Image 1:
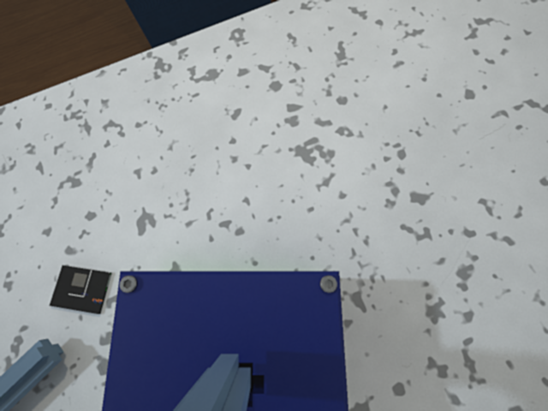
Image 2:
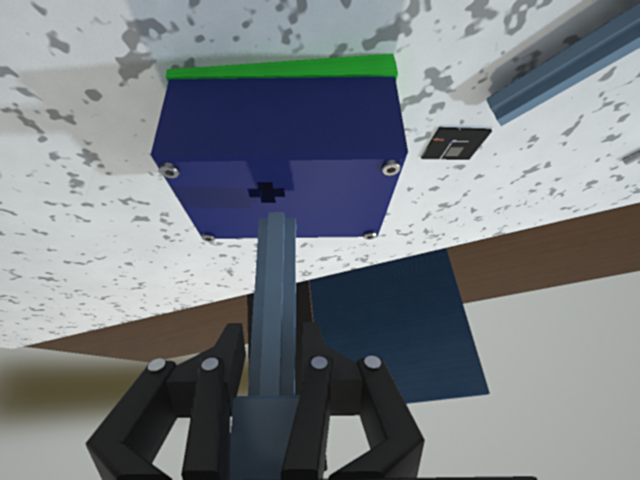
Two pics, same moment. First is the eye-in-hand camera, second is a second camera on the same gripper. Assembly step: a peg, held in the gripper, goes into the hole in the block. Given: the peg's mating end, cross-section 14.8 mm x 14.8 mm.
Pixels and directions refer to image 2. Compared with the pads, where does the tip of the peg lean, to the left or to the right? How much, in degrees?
0°

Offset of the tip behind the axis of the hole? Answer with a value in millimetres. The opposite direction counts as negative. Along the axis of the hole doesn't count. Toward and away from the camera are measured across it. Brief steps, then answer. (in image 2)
Image 2: tip at (277,221), hole at (266,192)
Image 1: tip at (229,377), hole at (244,384)
Let g be the gap along the axis, d the offset away from image 2's camera, and s the offset to the right in image 2
s ≈ 5.2 mm
In image 2 it looks 11.4 mm out along the axis: 0.82 g + 0.57 d - 0.01 s = 11.4
In image 1 it looks -0.8 mm out along the axis: 0.25 g - 0.96 d + 0.12 s = -0.8
Solving: g = 11.0 mm, d = 4.3 mm
Answer: +4.3
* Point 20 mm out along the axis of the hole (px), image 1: (239,402)
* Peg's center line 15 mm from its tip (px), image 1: (223,390)
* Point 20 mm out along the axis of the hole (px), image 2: (264,235)
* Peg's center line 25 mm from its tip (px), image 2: (275,278)
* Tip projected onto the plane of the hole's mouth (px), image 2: (278,199)
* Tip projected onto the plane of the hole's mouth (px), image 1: (232,369)
